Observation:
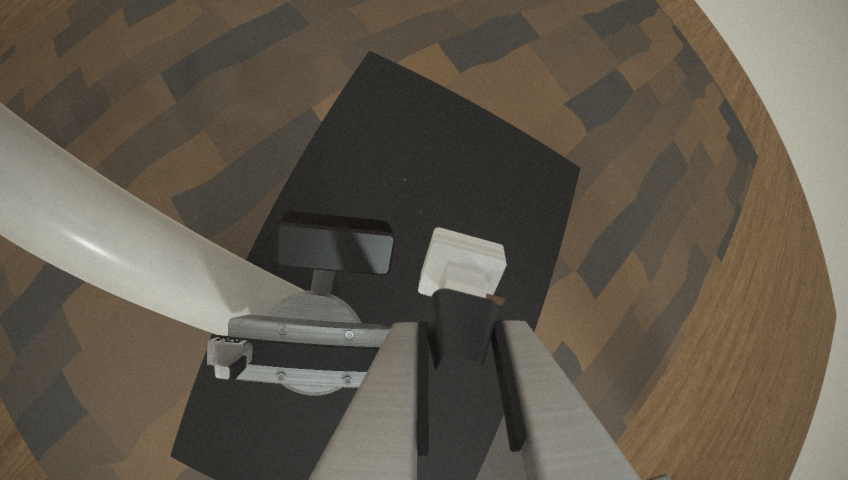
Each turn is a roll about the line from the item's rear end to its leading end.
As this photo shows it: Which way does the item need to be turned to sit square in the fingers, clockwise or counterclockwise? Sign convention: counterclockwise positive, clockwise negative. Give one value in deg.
15
